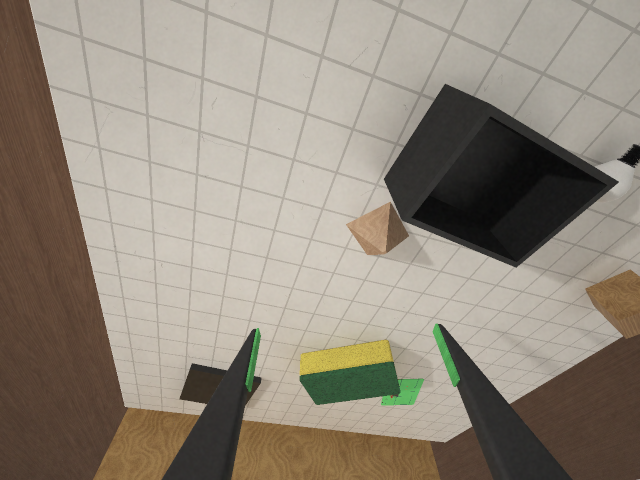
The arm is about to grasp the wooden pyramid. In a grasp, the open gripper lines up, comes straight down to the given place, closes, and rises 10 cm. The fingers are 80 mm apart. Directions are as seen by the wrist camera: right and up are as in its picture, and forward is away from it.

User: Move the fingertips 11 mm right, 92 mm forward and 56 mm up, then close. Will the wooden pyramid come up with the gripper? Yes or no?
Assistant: No

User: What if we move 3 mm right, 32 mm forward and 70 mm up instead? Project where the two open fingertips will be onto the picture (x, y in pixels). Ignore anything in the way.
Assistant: [277, 192] and [416, 187]

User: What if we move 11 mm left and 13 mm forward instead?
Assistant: [243, 323] and [401, 319]
